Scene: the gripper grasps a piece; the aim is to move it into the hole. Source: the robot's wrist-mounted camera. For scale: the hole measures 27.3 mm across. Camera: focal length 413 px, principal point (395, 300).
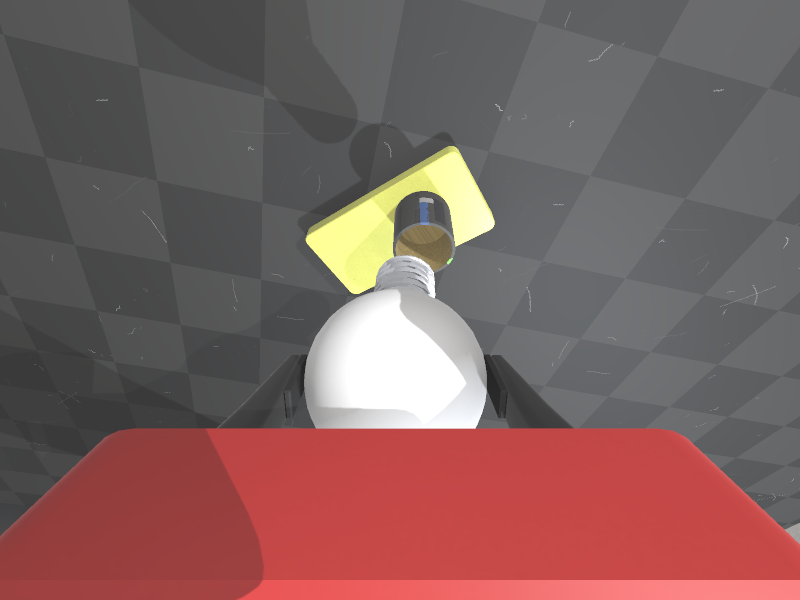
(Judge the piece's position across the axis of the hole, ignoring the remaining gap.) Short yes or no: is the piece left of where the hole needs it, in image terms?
Yes
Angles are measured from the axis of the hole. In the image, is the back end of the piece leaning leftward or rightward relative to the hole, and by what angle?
Leftward, 3°
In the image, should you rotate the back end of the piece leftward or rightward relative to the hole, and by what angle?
Rightward, 3°
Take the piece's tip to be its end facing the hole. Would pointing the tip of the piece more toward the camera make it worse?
No
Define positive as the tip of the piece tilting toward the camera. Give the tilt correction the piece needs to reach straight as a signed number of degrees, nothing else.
6
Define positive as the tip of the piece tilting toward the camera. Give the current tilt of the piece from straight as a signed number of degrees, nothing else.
-6
